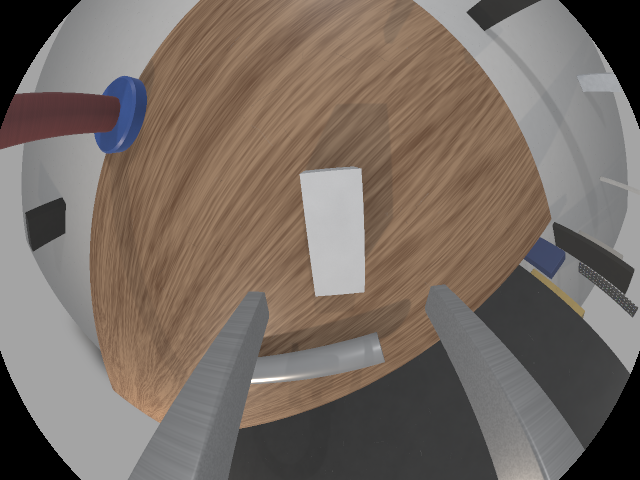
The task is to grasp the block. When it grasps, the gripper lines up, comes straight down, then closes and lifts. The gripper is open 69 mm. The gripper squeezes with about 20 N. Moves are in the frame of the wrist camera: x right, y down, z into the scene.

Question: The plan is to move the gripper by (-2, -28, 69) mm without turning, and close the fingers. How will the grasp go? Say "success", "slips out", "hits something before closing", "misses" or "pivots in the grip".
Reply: success

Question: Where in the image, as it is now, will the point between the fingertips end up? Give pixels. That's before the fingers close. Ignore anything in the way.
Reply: (335, 236)
